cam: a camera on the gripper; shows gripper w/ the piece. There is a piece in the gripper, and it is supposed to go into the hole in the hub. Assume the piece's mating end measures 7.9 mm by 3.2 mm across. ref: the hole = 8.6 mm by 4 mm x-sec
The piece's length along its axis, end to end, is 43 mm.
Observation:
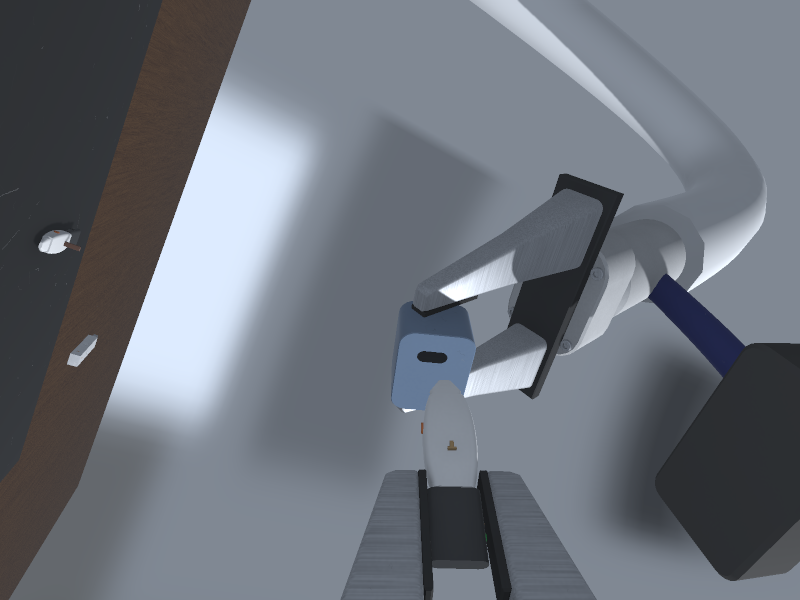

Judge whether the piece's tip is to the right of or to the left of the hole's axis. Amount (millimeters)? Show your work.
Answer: Leading end at [444, 381], hole at [432, 357]
Gap along the axis ≈ 12.0 mm
Pushed straight in, it lands at [441, 352]
Its miss has a component of 9.4 px right
Scale that way ≈ 3.56 px/mm
Offset = 9.4 / 3.56 = 2.6 mm
Answer: 2.6 mm right
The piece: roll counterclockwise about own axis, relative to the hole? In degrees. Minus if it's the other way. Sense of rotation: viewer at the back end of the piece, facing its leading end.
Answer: 6
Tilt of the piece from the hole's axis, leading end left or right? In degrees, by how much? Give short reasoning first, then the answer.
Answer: Leading end at [444, 381]
30 mm back along its center line: [453, 494]
If it were straight, that would be at [456, 485]
The difference has a component of 3.5 px left
At about 4.93 px/mm, that's 3.5 / 4.93 = 0.7 mm
Its back end leans asin(0.7 / 30) = 1° that way, so its leading end points right
Answer: 1 degree right
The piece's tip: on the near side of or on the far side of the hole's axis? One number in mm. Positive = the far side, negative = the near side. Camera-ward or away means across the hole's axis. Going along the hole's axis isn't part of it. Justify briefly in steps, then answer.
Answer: Leading end at [444, 381], hole at [432, 357]
Gap along the axis ≈ 12.0 mm
Pushed straight in, it lands at [441, 352]
Its miss has a component of 4.3 px to the near side
Scale that way ≈ 2.74 px/mm
Offset = 4.3 / 2.74 = 1.6 mm
Answer: -1.6
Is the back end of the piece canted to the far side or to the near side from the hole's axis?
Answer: far side
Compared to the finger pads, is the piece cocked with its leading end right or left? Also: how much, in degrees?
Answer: 1 degree right
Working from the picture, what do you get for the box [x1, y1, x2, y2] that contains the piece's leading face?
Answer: [438, 380, 451, 383]
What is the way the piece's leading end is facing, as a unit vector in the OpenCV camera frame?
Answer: [0.02, -0.63, 0.77]
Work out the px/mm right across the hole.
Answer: 3.5
